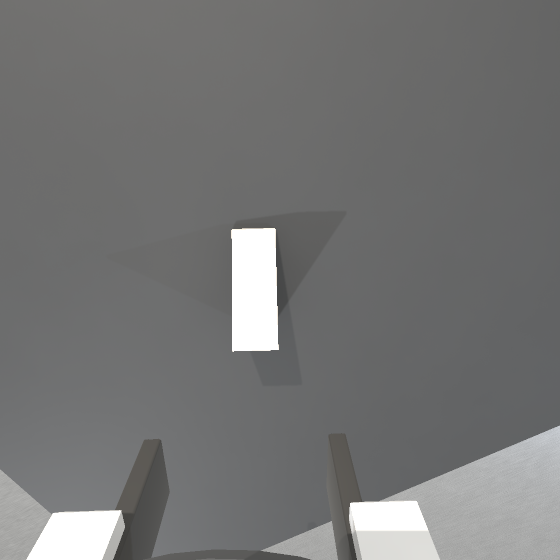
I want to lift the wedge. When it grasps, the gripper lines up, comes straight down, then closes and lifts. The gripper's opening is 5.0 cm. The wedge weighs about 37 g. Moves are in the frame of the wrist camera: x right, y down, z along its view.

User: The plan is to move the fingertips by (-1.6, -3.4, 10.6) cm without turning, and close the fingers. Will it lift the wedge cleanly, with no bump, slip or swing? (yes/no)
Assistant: no
